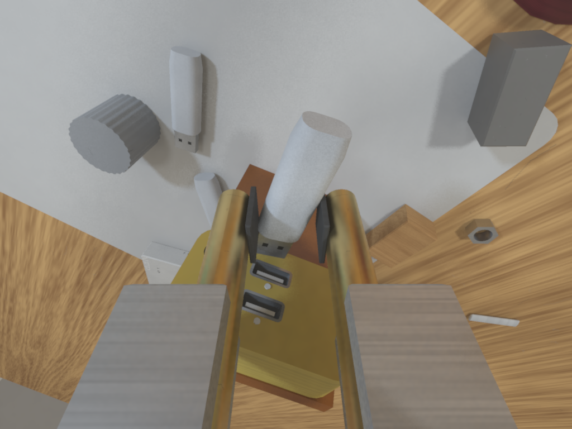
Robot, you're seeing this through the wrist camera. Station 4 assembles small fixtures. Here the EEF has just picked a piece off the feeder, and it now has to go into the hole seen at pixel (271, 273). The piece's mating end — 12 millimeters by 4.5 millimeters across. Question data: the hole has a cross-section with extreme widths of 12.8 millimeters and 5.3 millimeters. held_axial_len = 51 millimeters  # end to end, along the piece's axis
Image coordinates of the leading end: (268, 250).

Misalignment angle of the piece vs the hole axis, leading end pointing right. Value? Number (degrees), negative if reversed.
0

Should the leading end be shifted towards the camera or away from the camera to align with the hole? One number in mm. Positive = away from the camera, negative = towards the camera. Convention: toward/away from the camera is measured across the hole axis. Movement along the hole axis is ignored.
-6

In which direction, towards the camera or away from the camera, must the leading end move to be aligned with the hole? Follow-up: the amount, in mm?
6 mm towards

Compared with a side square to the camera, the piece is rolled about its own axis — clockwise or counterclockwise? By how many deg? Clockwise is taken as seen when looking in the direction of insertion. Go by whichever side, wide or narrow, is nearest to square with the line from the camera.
17 deg counterclockwise

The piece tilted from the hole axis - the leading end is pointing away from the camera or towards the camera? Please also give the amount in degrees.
0 deg

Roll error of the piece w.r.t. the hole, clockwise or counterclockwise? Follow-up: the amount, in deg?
12 deg counterclockwise

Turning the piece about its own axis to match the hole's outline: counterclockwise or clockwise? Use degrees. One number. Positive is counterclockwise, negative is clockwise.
-12

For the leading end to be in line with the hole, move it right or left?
right

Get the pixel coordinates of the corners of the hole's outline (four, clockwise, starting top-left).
(256, 260), (290, 273), (287, 286), (251, 273)

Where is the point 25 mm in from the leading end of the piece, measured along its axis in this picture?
(291, 201)

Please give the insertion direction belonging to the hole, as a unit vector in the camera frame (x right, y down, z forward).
[-0.31, 0.66, 0.69]

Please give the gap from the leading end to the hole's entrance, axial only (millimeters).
3

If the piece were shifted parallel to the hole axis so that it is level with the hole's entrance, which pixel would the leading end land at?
(266, 255)

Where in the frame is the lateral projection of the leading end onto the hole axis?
(273, 269)
